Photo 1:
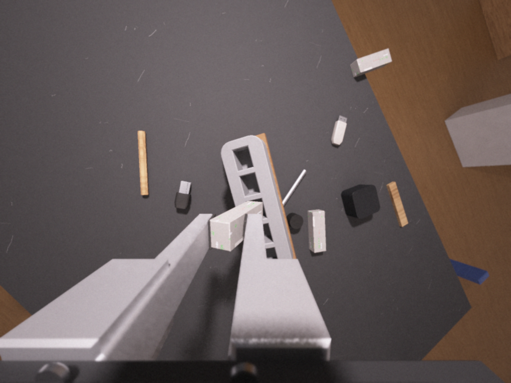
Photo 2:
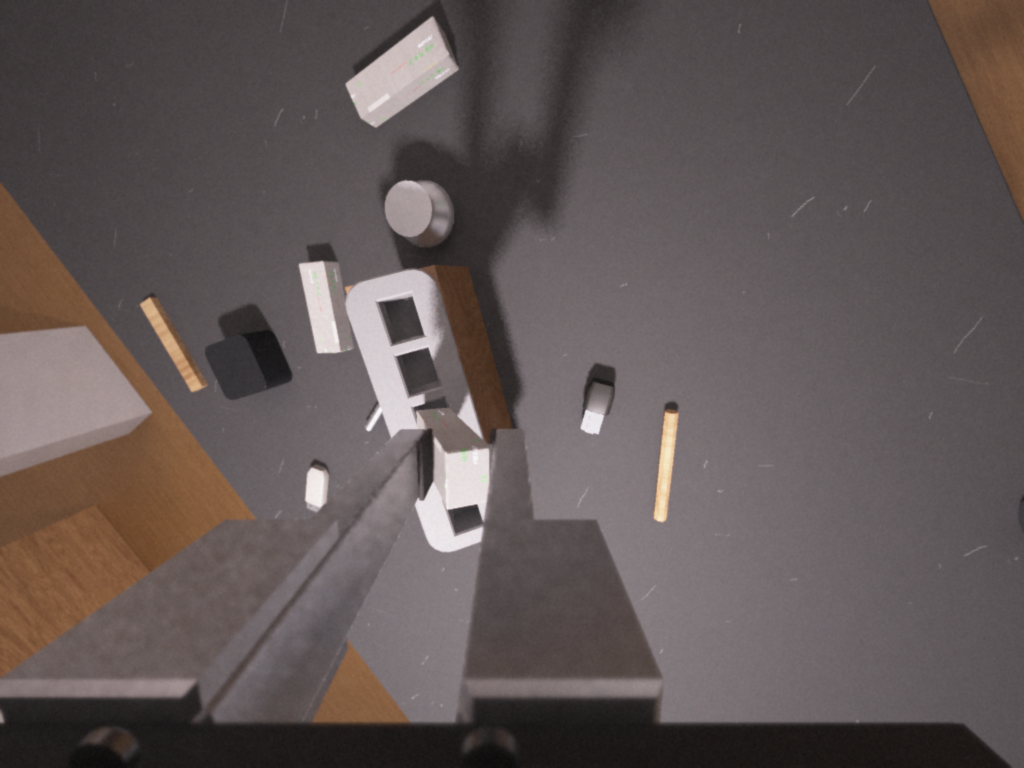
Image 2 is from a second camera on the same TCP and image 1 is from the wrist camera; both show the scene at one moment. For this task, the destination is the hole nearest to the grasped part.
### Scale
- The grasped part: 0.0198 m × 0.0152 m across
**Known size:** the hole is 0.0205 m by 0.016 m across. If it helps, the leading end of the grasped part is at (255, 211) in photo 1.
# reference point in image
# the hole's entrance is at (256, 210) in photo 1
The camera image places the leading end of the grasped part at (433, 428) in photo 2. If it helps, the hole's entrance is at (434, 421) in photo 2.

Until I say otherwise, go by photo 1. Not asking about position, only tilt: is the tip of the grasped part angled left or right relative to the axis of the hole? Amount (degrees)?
11.7° right

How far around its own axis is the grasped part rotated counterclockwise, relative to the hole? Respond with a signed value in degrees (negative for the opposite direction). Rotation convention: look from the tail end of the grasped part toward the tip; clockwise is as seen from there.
-15.0

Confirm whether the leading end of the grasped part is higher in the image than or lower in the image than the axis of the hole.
Higher

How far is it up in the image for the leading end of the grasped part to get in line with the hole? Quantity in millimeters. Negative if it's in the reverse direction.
-1.1
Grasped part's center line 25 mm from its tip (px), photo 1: (244, 219)
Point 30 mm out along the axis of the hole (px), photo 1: (250, 219)
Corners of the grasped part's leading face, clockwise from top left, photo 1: (248, 201), (262, 202), (262, 221), (248, 219)
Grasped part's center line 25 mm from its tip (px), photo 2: (444, 444)
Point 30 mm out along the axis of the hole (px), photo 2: (433, 440)
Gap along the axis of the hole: 8.7 mm
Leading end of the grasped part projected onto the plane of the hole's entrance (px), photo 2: (433, 423)
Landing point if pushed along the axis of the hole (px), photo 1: (257, 209)

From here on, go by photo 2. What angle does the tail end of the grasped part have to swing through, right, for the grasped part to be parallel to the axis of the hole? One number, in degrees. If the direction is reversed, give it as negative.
-11.6

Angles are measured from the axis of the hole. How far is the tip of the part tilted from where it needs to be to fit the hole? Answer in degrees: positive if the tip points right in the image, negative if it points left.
-11.6°
